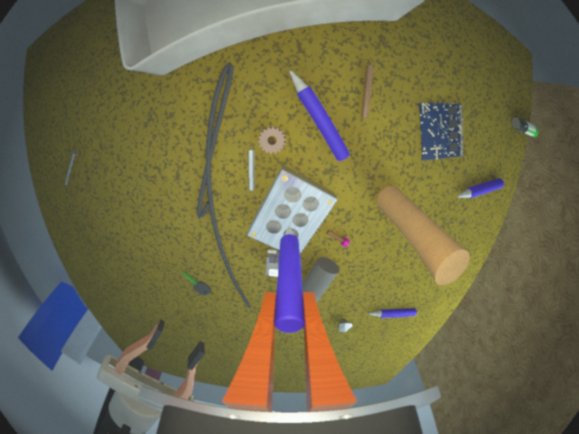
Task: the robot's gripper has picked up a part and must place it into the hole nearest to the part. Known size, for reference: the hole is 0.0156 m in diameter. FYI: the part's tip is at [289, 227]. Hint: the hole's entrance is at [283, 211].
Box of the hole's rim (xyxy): [274, 203, 291, 218]
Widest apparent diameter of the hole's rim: 17 px
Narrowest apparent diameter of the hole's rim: 15 px
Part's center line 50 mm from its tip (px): [289, 267]
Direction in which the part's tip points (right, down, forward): [0.00, -0.45, 0.89]
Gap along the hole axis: 31.0 mm
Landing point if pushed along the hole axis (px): [289, 211]
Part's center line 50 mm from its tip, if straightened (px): [289, 267]
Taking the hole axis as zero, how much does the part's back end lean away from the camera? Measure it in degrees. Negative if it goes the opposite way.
0
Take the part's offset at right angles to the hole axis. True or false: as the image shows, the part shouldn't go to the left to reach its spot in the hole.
False
